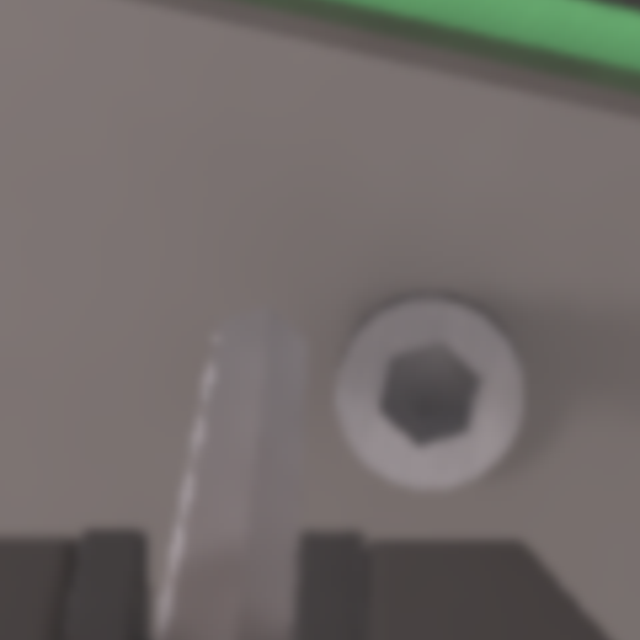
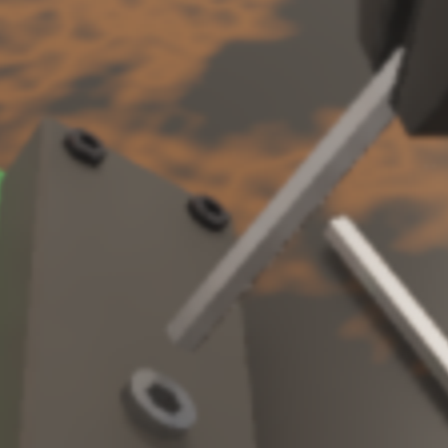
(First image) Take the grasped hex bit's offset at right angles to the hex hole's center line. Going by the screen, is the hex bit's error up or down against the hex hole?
The error is up on the screen.
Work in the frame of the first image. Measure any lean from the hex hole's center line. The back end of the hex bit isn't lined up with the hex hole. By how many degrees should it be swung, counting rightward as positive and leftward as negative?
-3°
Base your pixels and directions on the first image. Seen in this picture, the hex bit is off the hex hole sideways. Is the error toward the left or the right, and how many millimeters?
Toward the left, 7 mm
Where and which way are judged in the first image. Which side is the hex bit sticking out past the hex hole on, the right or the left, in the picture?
left
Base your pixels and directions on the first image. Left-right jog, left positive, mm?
-7 mm
